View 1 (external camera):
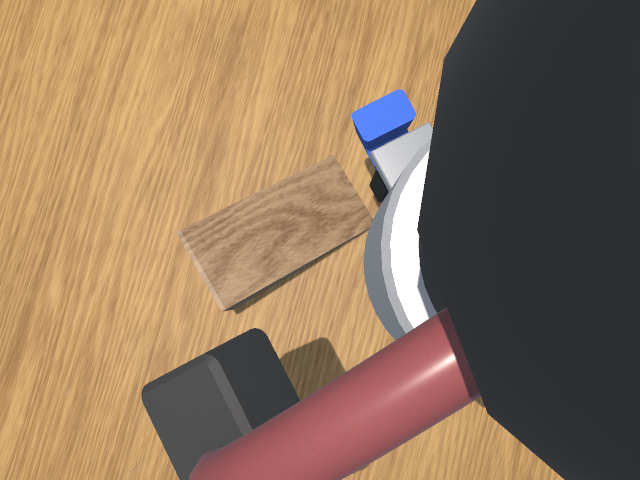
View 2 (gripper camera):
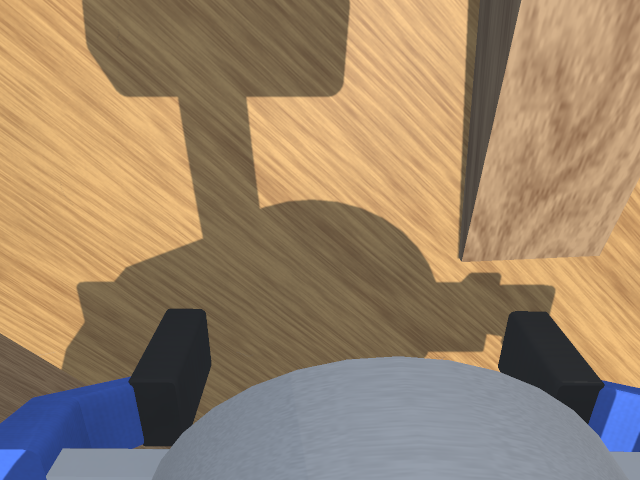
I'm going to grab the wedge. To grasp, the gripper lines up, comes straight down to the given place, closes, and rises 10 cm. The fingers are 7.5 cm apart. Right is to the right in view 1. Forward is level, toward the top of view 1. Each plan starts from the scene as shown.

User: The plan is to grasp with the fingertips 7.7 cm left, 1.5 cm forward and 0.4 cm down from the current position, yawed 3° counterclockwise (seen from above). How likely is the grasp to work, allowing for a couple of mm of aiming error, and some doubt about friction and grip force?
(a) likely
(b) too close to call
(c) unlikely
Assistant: b

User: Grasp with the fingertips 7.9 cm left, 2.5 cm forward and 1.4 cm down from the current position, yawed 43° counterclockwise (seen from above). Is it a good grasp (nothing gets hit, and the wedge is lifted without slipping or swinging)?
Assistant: No.

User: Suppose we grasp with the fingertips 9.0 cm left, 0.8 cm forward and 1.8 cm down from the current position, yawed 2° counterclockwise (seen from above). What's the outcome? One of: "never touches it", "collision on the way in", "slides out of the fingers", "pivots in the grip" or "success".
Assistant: success

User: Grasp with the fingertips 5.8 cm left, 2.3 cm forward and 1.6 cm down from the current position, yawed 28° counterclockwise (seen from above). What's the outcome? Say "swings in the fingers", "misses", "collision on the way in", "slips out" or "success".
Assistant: slips out

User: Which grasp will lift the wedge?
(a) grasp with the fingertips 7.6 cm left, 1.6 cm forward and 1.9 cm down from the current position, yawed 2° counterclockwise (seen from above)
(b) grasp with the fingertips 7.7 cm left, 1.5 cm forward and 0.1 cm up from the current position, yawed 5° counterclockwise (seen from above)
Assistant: (a)

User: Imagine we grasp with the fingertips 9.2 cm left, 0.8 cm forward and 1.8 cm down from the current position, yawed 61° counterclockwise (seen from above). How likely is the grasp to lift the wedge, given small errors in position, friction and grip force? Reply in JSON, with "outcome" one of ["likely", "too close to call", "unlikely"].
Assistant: {"outcome": "unlikely"}

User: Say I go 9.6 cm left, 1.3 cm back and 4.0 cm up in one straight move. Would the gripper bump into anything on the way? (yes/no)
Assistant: no

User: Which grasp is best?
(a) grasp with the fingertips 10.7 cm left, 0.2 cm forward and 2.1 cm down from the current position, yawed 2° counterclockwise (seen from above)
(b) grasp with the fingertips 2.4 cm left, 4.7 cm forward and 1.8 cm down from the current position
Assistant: (a)

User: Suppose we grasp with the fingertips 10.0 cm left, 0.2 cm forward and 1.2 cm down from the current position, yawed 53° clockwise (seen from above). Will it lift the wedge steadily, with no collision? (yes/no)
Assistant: no

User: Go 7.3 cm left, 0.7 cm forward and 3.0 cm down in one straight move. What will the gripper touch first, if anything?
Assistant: The wedge

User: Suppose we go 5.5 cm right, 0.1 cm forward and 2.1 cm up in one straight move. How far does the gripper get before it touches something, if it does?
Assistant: All the way
